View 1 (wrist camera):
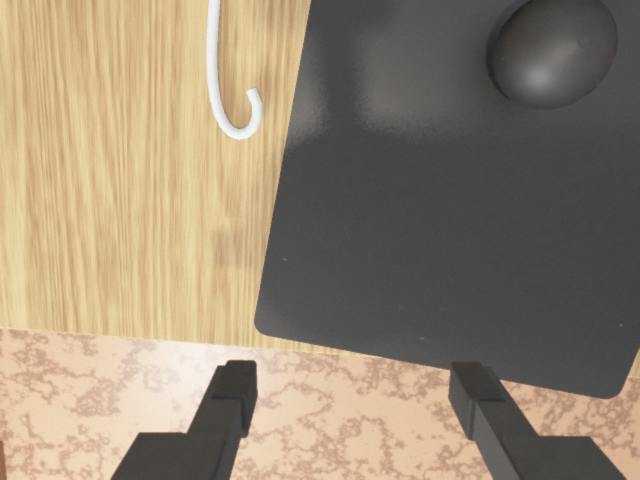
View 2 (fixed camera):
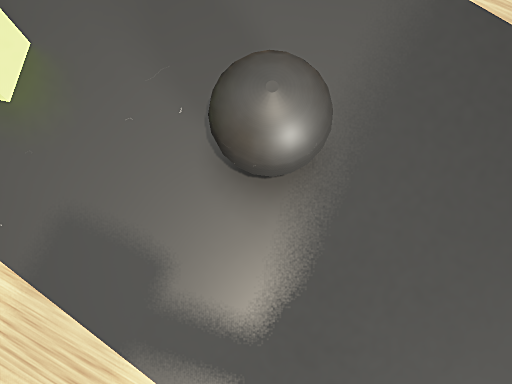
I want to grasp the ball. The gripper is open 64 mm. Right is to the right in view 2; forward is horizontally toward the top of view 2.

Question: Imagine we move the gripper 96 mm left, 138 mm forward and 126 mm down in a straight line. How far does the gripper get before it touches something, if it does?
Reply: About 149 mm
